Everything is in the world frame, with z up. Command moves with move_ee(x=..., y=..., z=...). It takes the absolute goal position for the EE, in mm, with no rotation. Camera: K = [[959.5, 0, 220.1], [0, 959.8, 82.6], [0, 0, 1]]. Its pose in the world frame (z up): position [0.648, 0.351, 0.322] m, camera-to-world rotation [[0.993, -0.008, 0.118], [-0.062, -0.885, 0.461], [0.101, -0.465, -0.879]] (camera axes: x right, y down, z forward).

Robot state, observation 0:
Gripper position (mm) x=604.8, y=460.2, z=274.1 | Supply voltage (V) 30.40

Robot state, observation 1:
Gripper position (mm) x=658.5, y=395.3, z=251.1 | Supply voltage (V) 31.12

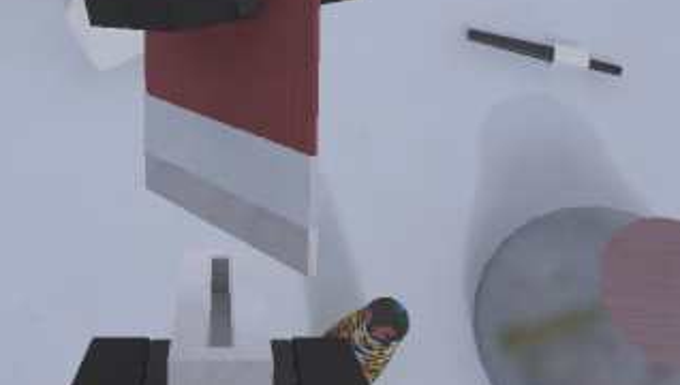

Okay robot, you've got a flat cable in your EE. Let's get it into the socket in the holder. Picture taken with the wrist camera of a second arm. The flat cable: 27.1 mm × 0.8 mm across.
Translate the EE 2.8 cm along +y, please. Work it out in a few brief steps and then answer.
Now at x=658.5, y=395.3, z=251.1
Move by x=0.0, y=28.0, z=0.0
x: 658.5 + 0.0 = 658.5
y: 395.3 + 28.0 = 423.3
z: 251.1 + 0.0 = 251.1
Final answer: move_ee(x=658.5, y=423.3, z=251.1)
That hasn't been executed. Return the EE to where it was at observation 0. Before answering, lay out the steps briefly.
Now at x=658.5, y=395.3, z=251.1
Move by x=-53.7, y=64.9, z=23.0
x: 658.5 - 53.7 = 604.8
y: 395.3 + 64.9 = 460.2
z: 251.1 + 23.0 = 274.1
Final answer: move_ee(x=604.8, y=460.2, z=274.1)
